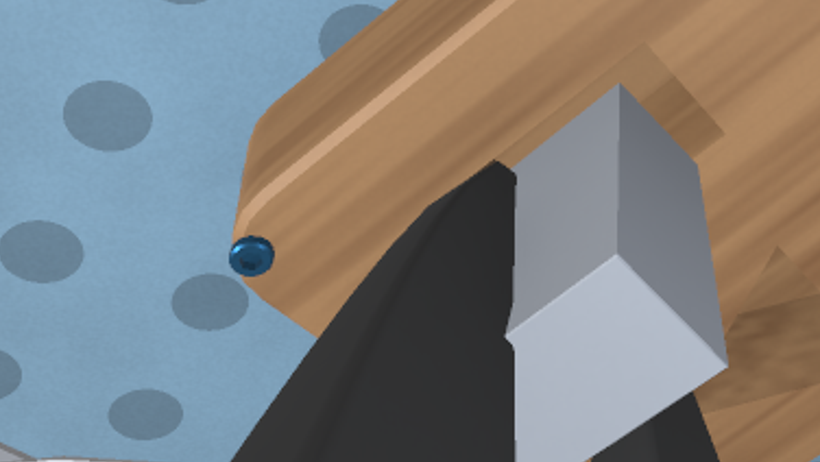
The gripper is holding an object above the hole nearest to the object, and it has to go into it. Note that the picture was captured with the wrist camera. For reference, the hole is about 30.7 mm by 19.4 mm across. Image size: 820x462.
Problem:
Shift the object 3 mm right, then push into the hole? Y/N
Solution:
No. Tilt the object's back end 12° right and 12° farther from the camera, pivoting on its leading end. Turn it 4° clockwise, as seen from its back end. Then make that move, and push it straight in.
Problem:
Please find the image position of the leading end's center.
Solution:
(581, 183)
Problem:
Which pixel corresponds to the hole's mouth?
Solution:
(594, 160)
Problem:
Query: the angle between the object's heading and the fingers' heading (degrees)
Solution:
19
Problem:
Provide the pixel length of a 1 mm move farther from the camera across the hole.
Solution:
6.1
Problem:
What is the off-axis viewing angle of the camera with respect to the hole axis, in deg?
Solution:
37
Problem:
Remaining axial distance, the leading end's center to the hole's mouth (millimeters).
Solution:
3 mm
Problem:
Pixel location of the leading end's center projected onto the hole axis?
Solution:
(600, 175)
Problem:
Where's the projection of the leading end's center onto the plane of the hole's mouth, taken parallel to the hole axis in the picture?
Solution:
(575, 167)
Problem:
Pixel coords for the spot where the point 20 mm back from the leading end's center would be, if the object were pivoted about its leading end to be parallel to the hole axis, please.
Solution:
(620, 291)
